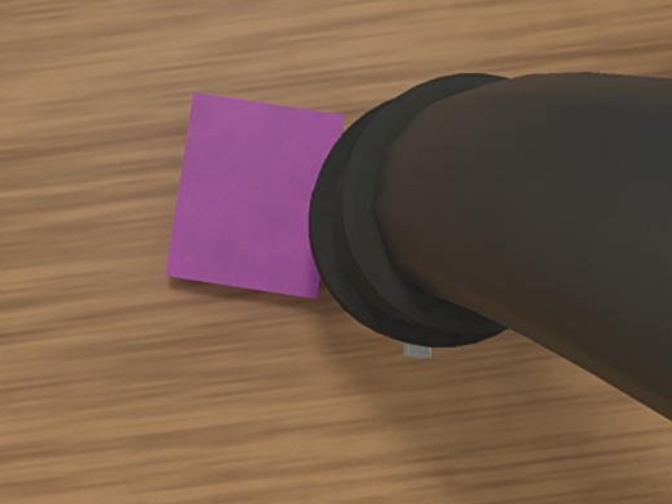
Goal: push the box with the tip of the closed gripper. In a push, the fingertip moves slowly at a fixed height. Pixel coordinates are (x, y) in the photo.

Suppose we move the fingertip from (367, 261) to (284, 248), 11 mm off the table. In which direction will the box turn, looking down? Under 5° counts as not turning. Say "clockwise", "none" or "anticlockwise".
clockwise
